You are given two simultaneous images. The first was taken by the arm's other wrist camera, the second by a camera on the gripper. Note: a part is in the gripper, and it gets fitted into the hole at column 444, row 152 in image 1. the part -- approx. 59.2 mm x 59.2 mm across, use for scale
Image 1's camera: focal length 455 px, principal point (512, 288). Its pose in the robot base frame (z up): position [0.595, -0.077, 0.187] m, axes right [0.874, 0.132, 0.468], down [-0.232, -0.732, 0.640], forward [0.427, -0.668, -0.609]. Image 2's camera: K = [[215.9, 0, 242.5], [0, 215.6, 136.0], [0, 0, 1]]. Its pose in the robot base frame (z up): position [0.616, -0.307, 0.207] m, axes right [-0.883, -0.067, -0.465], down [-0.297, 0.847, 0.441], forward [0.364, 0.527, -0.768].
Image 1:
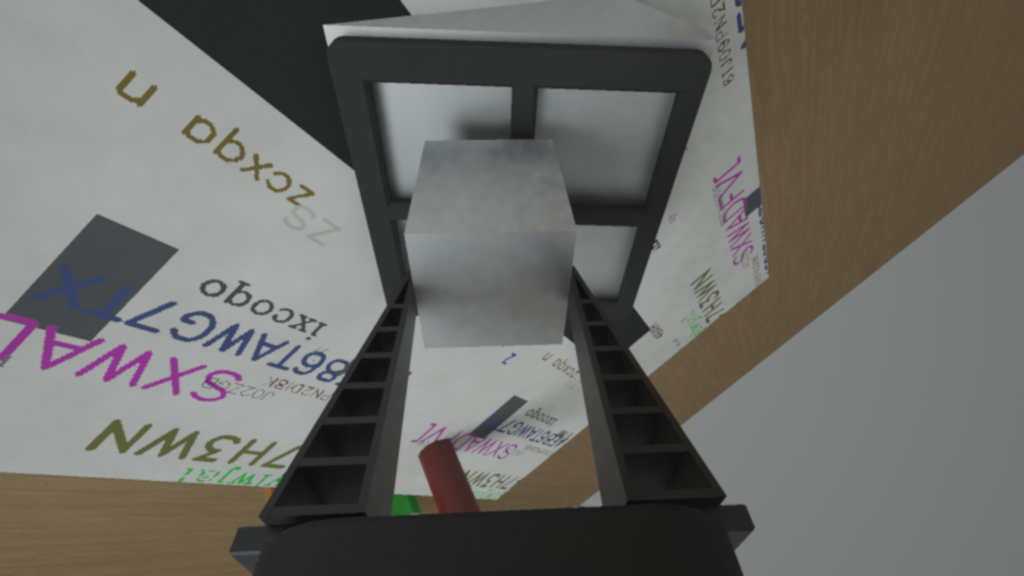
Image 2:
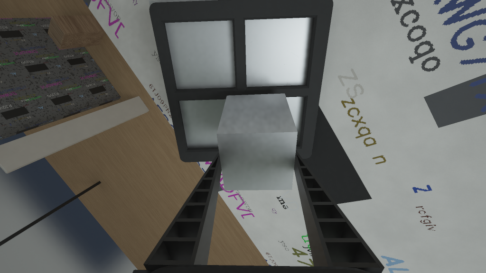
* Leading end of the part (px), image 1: (490, 195)
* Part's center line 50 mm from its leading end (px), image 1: (491, 256)
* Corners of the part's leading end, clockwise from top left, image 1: (425, 140), (552, 139), (544, 241), (437, 244)
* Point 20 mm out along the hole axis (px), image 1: (440, 173)
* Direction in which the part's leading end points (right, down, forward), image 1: [-0.05, -0.67, 0.74]
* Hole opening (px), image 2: (275, 124)
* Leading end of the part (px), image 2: (256, 120)
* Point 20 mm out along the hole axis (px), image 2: (277, 132)
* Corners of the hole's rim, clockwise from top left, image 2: (247, 99), (306, 97), (300, 147), (248, 149)
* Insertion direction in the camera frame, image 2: [-0.01, -0.48, 0.88]
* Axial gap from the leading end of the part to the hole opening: 16.2 mm
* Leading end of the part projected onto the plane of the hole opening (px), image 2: (255, 114)
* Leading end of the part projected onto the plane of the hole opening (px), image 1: (491, 178)

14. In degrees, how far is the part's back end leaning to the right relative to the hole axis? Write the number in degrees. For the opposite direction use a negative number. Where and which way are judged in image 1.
+2.2

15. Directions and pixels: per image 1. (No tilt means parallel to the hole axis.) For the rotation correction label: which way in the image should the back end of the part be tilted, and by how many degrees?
Left, 2.2°

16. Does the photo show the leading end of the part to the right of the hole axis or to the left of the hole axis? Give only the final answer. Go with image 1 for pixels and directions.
Right

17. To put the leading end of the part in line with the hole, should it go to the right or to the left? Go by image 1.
Left

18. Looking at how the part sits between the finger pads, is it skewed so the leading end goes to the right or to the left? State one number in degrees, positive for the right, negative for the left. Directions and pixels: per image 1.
0.0

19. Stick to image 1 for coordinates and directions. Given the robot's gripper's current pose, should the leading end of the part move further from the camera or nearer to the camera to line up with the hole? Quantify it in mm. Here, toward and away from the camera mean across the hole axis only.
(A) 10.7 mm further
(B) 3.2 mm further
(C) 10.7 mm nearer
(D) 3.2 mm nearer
C

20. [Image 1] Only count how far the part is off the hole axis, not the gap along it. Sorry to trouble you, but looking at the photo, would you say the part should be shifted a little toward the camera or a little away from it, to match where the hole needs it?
toward

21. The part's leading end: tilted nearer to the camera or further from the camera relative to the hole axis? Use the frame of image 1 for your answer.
Further

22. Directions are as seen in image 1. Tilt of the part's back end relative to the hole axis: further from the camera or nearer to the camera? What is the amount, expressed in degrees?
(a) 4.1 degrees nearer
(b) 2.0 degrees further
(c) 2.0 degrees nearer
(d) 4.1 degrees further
a

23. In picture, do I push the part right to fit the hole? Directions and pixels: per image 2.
Yes

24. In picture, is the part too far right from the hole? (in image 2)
No
